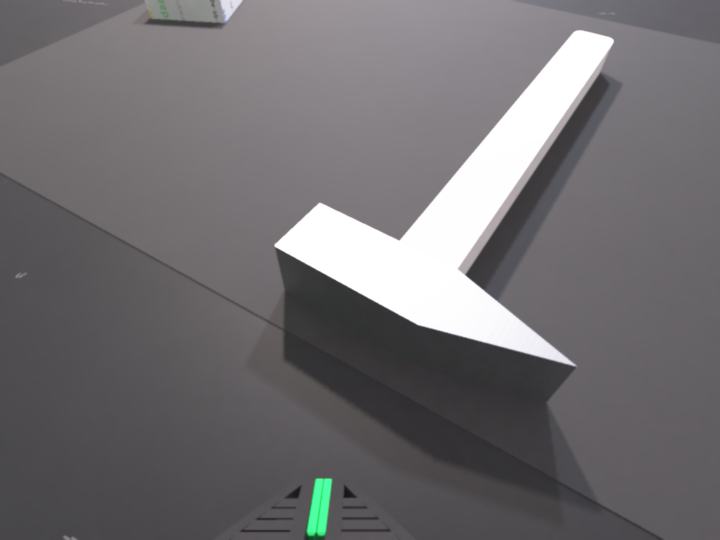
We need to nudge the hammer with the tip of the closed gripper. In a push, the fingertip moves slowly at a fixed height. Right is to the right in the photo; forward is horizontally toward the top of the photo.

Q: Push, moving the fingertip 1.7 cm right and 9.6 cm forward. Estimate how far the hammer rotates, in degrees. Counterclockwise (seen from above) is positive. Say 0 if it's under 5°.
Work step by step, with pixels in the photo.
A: The push goes from [324, 485] to [376, 234].
In the photo, it goes mostly up.
The center of mass is at [414, 267]. Projected to the push's height, it's at [416, 254].
The push's line passes left of the center of mass.
Pushing up, left of the center of mass, turns it clockwise.
Answer: -14

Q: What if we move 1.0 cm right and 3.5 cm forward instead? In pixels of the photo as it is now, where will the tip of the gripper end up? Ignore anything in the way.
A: [360, 370]
